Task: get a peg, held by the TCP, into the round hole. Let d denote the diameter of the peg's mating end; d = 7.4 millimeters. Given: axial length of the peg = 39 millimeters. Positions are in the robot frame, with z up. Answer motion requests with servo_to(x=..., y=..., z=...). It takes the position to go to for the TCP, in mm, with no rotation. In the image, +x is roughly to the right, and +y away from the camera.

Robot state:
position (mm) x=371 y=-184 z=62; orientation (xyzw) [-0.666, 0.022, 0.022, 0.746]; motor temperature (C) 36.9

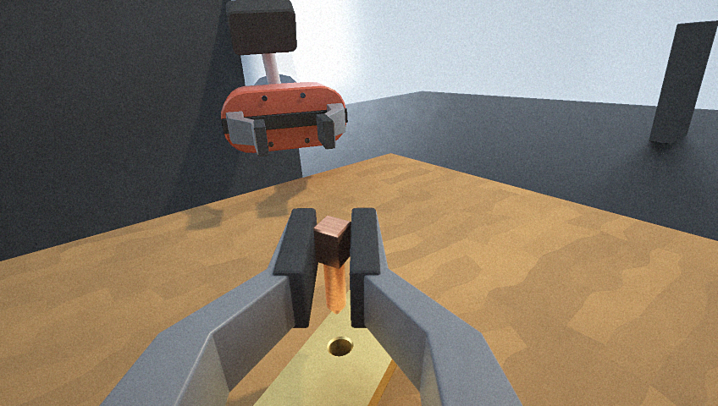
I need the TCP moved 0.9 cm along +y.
servo_to(x=371, y=-175, z=62)

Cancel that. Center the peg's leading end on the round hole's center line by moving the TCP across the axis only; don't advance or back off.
servo_to(x=371, y=-184, z=62)
